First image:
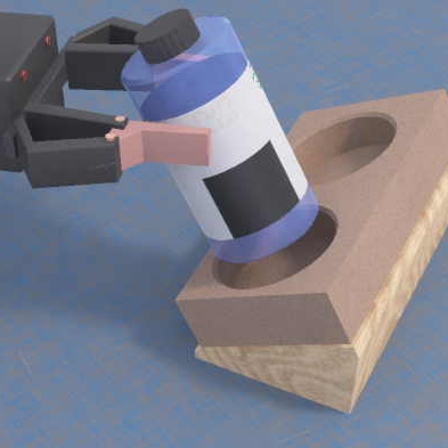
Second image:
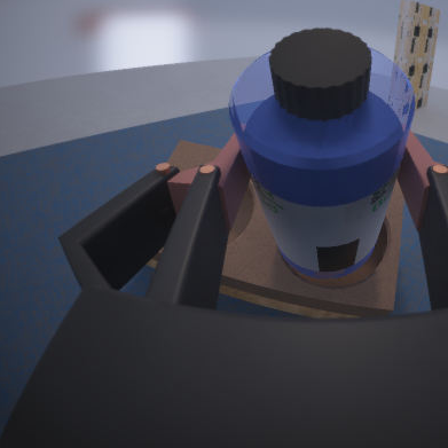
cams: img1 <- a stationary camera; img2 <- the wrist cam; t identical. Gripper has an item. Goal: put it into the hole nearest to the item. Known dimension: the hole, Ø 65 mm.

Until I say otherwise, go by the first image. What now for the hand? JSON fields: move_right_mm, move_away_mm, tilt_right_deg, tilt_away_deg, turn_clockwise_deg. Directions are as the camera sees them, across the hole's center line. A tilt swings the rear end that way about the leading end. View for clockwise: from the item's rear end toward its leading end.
{"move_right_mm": -0.3, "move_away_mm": -5.0, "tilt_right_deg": 1, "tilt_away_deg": -2, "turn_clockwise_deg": 0}
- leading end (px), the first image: (266, 230)
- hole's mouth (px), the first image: (273, 245)
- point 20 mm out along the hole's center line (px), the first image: (258, 215)
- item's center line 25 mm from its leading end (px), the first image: (246, 191)
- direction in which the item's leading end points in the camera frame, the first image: [0.48, 0.75, 0.45]
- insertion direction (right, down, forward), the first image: [0.47, 0.74, 0.48]
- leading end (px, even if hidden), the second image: (326, 232)
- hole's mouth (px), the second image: (334, 234)
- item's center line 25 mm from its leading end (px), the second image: (325, 213)
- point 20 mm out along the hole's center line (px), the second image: (335, 219)
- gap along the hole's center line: 7.2 mm
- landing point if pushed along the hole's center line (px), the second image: (326, 237)
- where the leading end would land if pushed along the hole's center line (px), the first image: (272, 241)
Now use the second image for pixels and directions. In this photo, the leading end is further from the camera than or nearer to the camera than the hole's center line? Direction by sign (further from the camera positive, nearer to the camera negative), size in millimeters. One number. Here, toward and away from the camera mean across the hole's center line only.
-2.2
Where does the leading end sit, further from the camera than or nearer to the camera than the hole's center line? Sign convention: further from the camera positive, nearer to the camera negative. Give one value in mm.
-2.2
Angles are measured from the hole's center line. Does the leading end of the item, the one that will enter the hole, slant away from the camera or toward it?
away
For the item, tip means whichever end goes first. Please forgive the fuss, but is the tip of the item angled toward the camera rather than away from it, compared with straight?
No
